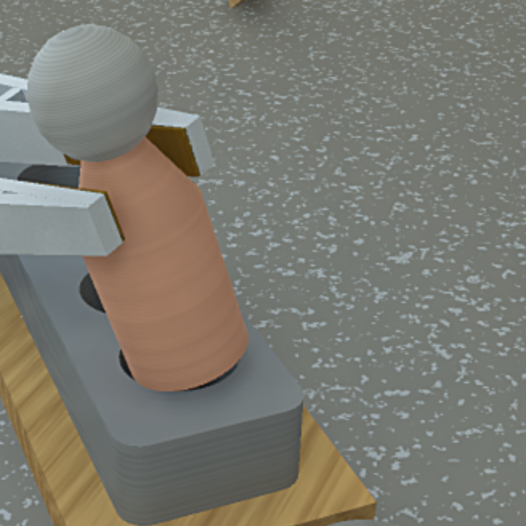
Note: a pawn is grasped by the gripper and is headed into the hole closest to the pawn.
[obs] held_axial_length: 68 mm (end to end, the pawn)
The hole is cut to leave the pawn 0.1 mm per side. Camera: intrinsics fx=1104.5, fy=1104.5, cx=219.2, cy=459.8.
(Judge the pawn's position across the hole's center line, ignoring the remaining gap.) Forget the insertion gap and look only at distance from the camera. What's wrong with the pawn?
Too close to the camera.

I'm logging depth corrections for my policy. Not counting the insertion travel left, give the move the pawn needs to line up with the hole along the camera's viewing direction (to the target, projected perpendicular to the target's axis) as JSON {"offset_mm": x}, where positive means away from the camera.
{"offset_mm": 5}

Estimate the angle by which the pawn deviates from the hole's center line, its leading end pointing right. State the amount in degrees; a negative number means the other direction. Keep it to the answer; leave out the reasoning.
16
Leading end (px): (189, 353)
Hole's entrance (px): (179, 355)
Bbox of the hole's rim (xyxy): [119, 321, 239, 391]
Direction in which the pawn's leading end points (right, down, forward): [0.28, 0.73, 0.62]
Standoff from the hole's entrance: 4 mm
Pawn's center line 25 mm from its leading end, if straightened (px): (188, 245)
